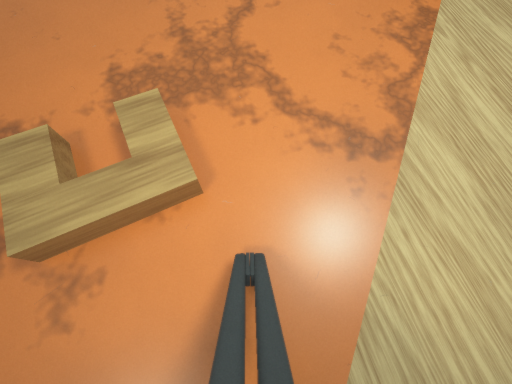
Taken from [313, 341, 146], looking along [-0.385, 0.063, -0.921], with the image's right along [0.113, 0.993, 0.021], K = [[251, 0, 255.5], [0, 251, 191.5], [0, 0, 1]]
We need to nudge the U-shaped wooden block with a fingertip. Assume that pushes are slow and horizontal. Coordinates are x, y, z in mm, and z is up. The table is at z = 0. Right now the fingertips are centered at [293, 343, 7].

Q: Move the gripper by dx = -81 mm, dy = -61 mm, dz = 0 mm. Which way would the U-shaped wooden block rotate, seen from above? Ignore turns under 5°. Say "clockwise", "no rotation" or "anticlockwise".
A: anticlockwise
